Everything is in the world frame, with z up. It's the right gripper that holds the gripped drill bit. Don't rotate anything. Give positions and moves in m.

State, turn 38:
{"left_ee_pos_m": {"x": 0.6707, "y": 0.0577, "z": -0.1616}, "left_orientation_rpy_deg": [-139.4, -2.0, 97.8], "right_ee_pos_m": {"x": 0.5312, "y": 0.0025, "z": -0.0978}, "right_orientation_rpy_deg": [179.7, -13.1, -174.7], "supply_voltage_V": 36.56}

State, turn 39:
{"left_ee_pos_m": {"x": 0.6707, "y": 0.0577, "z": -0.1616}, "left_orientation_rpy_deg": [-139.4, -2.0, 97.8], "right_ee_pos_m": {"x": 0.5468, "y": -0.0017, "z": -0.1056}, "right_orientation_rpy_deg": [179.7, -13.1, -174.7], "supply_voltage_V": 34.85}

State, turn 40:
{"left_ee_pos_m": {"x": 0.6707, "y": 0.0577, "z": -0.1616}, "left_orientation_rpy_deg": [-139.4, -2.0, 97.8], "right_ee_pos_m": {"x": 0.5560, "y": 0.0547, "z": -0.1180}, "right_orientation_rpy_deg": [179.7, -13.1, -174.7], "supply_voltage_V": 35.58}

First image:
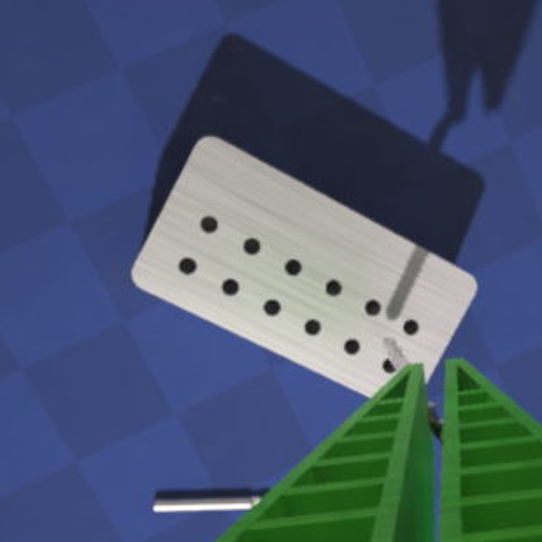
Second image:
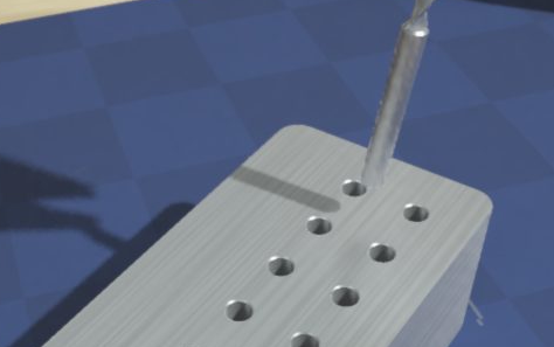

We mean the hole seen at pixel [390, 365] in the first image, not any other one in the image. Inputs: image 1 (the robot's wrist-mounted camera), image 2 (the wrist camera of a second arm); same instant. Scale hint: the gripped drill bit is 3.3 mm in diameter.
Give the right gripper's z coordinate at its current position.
-0.1180 m

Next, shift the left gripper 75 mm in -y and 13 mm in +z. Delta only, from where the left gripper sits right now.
{"x": 0.0000, "y": -0.0750, "z": 0.0130}
